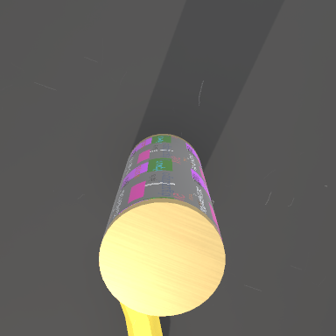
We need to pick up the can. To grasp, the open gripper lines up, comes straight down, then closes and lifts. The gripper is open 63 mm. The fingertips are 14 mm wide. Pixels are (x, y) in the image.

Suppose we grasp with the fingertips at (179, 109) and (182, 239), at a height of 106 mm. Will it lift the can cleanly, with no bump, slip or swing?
No.
